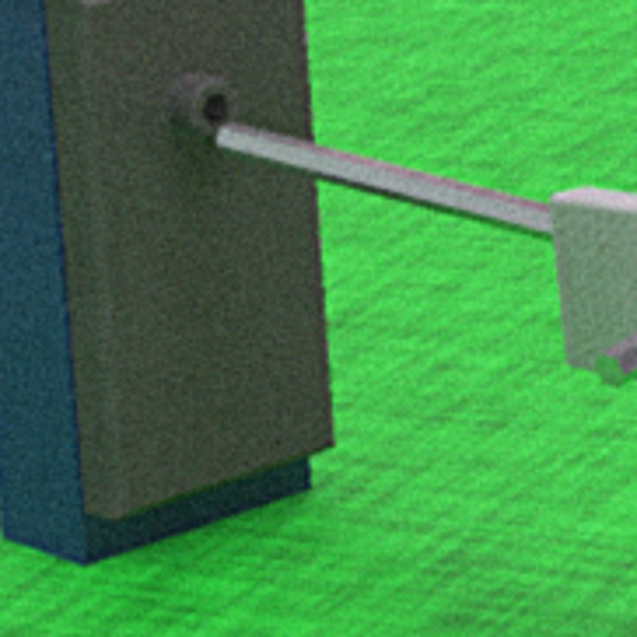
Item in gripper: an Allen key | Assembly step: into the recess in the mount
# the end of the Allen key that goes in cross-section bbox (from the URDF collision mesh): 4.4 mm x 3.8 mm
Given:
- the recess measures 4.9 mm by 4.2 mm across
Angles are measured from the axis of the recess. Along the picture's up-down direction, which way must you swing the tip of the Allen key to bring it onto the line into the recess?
Downward

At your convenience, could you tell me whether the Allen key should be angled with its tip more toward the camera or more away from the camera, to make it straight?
Away

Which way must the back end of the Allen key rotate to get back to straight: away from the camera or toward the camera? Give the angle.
Toward the camera, 9°

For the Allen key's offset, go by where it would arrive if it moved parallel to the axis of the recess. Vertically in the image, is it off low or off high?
Low

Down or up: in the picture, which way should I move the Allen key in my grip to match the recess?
up
